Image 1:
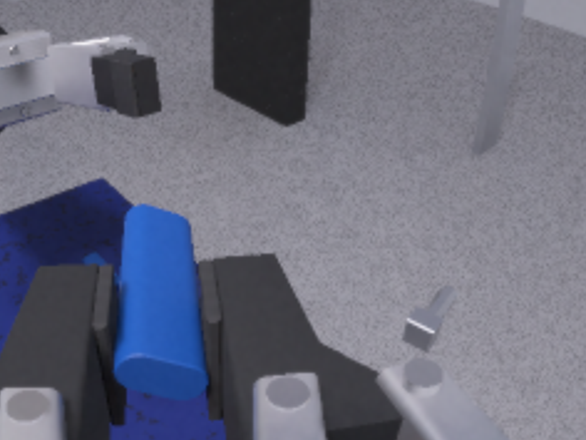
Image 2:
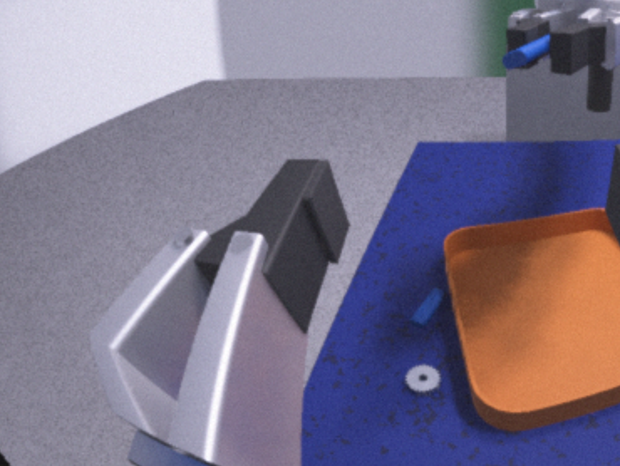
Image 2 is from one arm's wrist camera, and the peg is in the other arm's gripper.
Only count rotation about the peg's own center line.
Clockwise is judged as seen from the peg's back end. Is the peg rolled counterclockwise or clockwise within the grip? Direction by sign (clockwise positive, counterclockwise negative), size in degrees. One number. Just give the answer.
+24

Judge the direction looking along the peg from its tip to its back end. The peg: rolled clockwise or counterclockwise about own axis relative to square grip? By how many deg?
Counterclockwise, 24°

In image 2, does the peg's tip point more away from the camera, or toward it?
Toward

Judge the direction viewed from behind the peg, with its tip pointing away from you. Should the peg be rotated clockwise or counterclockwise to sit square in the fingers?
Counterclockwise

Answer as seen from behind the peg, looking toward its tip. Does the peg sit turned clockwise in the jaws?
Yes
